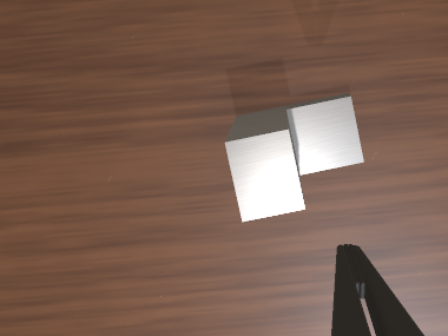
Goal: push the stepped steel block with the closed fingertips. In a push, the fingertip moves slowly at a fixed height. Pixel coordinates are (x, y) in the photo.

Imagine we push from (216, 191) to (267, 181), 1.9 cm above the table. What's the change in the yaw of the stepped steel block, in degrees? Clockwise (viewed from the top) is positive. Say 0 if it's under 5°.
-28
